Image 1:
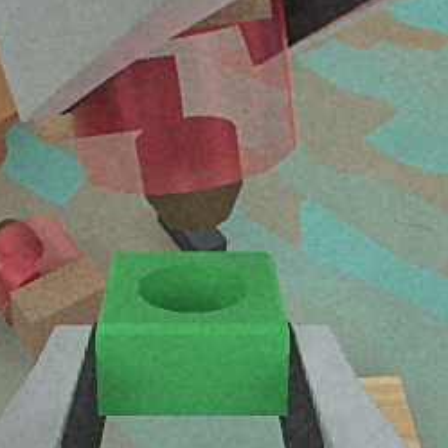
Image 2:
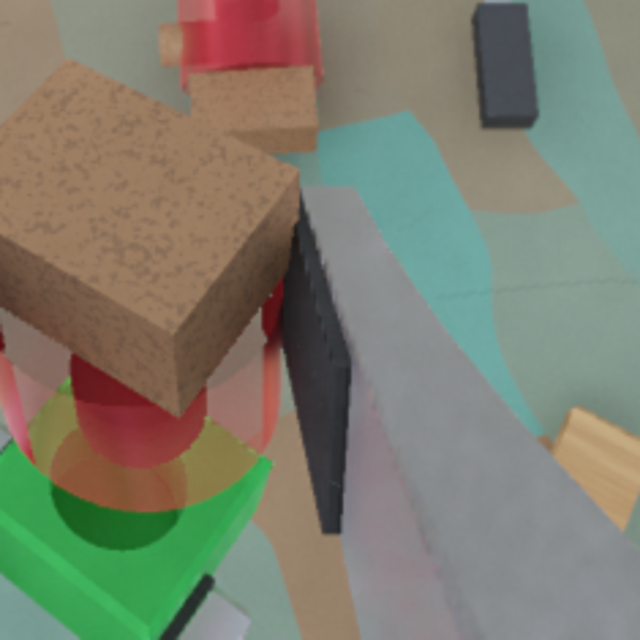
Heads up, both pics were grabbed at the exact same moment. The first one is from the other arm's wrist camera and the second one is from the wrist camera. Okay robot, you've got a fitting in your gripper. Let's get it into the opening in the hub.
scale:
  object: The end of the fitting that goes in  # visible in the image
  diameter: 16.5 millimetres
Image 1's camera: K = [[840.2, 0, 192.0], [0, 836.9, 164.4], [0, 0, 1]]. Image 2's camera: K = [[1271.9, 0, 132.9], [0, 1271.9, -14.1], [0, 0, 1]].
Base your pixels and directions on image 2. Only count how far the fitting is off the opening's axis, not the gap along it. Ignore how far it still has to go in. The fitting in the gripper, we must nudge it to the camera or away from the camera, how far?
To the camera, 1.8 mm.
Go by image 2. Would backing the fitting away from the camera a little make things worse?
Yes
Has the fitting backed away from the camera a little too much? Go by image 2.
Yes
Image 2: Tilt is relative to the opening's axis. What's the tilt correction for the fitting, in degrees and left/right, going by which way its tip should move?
9.2° left
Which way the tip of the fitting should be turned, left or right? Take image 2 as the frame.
It should be turned to the left.
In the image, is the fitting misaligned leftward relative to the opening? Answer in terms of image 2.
No
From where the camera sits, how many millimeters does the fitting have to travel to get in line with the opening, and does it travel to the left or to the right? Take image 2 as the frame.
1.8 mm, to the left
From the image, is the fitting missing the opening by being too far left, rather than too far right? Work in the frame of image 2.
No
